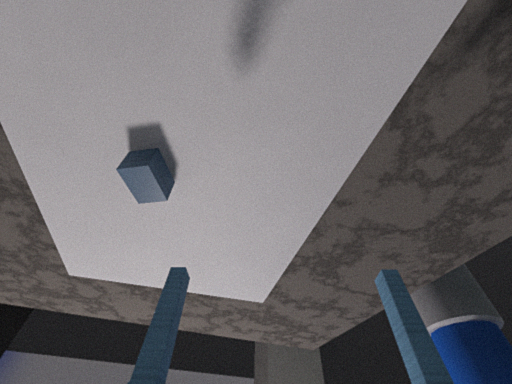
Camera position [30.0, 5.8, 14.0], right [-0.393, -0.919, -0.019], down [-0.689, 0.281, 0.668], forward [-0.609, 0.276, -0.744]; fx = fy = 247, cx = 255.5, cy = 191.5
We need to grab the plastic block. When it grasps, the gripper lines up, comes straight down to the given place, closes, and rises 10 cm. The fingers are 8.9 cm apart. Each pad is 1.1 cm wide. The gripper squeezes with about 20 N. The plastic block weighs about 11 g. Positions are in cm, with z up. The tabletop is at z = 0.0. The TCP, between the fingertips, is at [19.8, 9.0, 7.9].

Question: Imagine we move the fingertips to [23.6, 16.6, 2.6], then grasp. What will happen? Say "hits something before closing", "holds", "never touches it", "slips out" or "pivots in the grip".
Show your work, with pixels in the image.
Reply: Open fingertips: [69, 189] and [211, 189]
Their height above the table: 2.6 cm
Way in: clear.
Between the pads: nothing. They close 0.6 cm short of it.
Answer: never touches it

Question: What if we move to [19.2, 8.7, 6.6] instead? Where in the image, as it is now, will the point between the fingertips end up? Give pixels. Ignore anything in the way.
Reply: [290, 255]

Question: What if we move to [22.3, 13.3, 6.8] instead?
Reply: [180, 245]

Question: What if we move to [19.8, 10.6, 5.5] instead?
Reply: [251, 239]

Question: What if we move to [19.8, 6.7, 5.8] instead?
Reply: [321, 227]

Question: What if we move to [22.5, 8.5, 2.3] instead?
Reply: [268, 158]

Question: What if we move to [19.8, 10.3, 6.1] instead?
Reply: [257, 248]

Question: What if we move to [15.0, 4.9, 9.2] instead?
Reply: [393, 328]

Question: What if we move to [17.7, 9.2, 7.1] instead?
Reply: [290, 279]
